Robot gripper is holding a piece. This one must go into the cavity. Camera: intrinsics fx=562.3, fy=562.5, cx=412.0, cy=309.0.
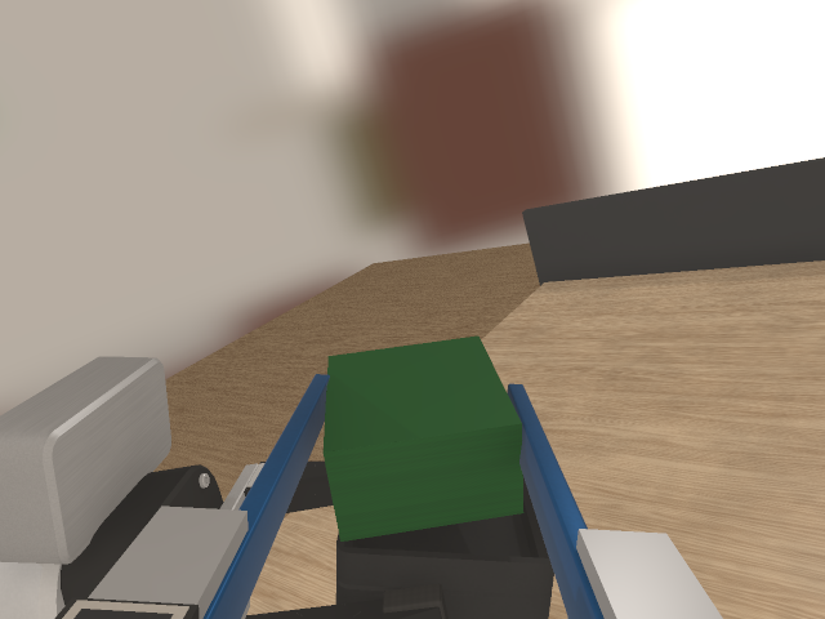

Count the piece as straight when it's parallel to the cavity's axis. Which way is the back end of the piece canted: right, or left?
It's canted left.

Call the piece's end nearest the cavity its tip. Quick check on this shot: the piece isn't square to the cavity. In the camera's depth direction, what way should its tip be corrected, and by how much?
Toward the camera, 10°

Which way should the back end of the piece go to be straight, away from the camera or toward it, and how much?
Away from the camera, 10 degrees.

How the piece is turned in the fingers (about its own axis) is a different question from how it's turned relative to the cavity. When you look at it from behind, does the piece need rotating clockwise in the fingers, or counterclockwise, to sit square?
clockwise

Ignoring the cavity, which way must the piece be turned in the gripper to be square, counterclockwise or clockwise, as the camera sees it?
It must be turned clockwise in the gripper.

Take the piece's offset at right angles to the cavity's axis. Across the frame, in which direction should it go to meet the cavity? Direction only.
right

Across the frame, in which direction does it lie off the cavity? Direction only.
left

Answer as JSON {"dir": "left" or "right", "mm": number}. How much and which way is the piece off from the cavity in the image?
{"dir": "left", "mm": 7.4}

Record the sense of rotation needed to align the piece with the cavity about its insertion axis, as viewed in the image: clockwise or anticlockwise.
clockwise

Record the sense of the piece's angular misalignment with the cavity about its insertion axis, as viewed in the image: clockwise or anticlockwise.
anticlockwise
